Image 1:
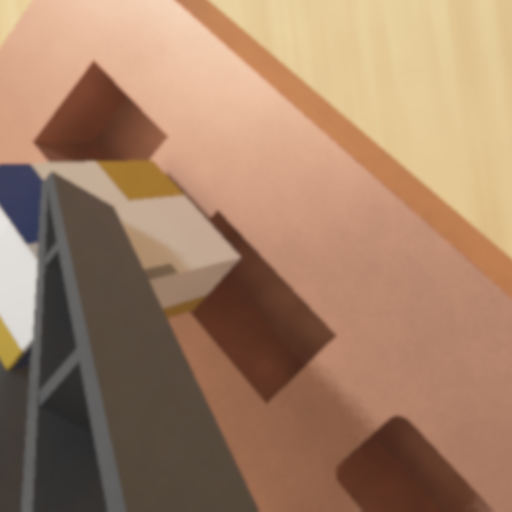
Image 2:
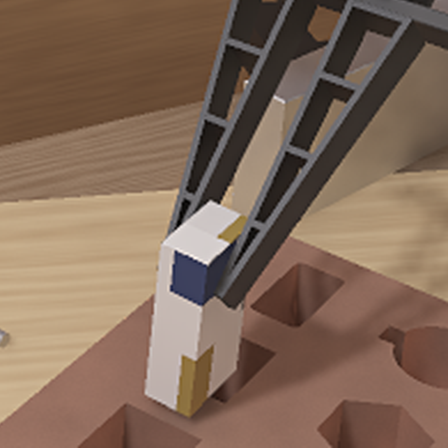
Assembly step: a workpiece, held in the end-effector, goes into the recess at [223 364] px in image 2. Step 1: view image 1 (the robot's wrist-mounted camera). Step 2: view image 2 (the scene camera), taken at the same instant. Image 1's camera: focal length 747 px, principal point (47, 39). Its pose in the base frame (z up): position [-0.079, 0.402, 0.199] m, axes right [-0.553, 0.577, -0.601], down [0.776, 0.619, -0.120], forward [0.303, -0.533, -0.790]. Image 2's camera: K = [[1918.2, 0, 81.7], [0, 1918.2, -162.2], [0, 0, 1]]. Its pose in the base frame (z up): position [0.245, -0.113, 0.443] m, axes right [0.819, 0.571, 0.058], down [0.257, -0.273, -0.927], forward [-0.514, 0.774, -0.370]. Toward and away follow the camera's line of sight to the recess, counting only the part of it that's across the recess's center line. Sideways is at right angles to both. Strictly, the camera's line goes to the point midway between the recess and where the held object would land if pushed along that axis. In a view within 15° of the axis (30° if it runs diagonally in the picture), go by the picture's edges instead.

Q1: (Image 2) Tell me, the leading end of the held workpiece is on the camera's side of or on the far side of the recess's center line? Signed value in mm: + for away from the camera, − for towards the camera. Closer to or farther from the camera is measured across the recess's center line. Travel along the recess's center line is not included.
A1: -17.7

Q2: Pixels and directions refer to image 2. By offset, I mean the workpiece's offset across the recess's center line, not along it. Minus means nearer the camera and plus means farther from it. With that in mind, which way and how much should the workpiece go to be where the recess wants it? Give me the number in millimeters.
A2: +17.7 mm

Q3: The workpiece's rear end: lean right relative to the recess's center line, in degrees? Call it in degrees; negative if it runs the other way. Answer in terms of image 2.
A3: 1

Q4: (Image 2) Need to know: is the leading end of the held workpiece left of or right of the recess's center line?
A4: left

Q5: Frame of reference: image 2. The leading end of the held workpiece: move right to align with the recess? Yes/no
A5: yes

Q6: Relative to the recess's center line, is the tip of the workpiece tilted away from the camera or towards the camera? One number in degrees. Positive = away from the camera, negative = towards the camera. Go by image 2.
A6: 3

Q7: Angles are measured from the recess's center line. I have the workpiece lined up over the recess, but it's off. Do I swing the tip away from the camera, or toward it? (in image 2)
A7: Toward the camera.
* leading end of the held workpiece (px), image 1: (173, 232)
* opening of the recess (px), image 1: (241, 303)
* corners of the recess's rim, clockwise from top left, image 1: (217, 209), (337, 335), (266, 404), (159, 275)
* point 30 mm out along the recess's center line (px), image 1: (179, 328)
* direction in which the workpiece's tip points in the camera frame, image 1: [0.64, 0.11, 0.76]
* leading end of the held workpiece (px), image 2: (190, 383)
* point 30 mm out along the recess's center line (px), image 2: (231, 291)
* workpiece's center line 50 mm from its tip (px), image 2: (205, 261)
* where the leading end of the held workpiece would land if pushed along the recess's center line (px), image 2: (189, 393)
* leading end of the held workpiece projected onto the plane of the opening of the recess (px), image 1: (181, 231)

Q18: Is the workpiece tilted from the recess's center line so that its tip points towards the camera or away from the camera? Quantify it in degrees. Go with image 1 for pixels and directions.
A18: towards, 3 degrees

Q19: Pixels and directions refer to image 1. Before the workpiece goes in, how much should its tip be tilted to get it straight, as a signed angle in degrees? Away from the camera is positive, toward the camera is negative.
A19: +3°
